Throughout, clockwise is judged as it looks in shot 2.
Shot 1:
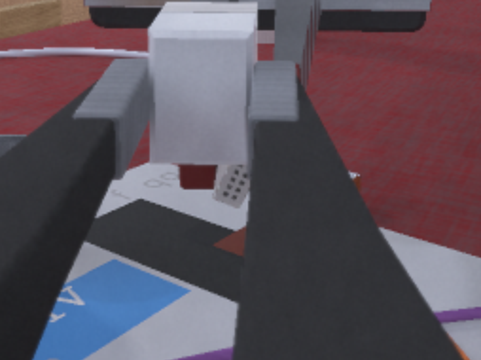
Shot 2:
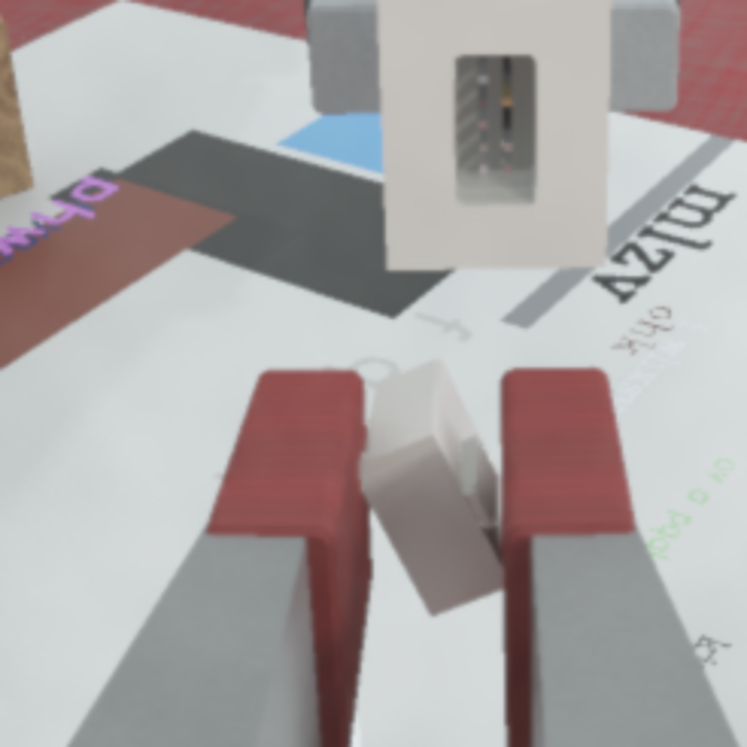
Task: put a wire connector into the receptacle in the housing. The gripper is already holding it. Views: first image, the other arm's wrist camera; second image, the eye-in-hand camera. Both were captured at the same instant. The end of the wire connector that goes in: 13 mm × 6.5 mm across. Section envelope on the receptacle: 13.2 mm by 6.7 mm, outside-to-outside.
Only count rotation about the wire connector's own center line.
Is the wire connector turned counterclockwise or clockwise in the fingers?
counterclockwise
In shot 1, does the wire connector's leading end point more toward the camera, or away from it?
toward
